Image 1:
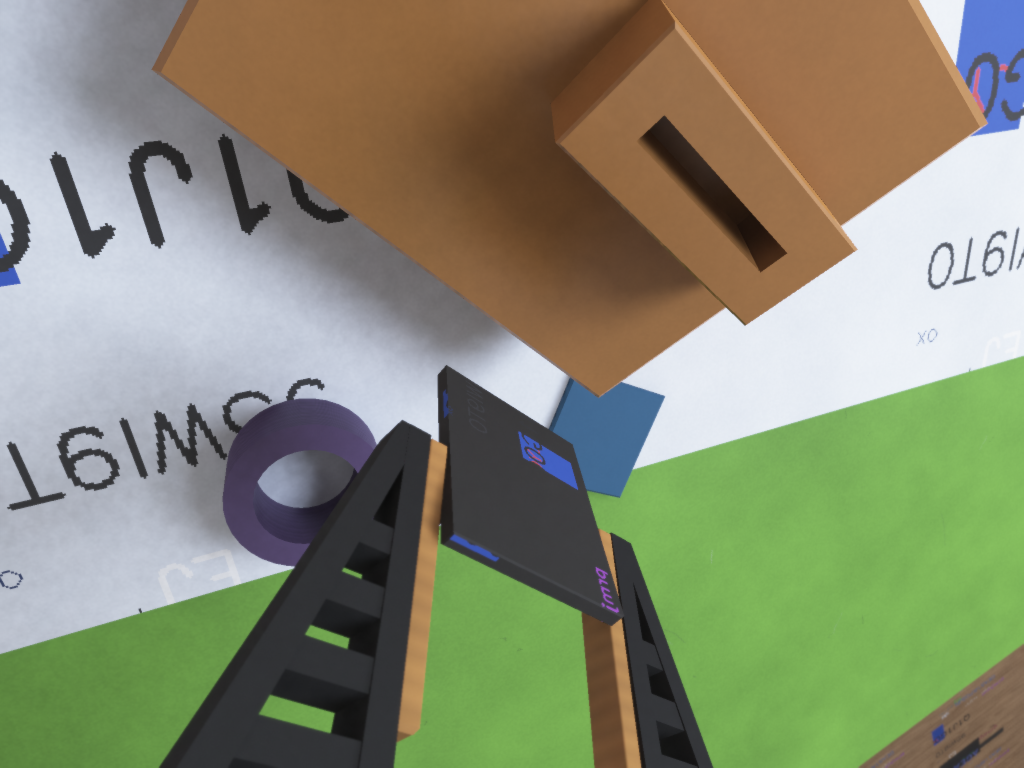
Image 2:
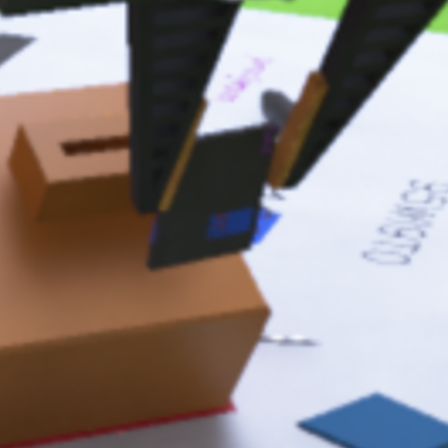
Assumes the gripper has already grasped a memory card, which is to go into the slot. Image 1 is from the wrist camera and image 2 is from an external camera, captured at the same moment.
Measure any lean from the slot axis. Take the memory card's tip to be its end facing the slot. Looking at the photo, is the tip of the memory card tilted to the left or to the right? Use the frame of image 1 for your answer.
To the left.
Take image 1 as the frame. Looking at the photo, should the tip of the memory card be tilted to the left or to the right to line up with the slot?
To the right.
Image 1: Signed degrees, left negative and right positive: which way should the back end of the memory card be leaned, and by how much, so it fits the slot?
-8°
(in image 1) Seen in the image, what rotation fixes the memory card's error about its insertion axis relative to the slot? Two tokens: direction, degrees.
clockwise 3
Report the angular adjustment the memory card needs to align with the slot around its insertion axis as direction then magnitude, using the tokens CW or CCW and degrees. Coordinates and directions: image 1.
CW 3
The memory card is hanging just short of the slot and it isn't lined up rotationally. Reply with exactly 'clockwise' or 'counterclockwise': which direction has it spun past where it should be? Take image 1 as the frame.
counterclockwise
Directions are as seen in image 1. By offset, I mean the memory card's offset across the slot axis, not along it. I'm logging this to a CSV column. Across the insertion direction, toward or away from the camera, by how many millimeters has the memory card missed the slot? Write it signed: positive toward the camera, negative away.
-23.0
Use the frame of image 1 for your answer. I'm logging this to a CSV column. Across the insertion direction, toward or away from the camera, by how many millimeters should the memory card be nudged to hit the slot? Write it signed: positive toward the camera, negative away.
23.0
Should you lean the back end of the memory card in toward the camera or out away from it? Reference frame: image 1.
away
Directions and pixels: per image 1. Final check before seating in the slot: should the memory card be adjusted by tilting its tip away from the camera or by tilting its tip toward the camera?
It should be adjusted by tilting its tip 8° toward the camera.
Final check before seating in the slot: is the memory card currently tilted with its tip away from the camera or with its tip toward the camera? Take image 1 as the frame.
It is tilted with its tip 8° away from the camera.
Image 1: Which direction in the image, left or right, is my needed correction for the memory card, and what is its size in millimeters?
Right, 31.8 mm
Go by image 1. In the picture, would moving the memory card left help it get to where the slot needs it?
No
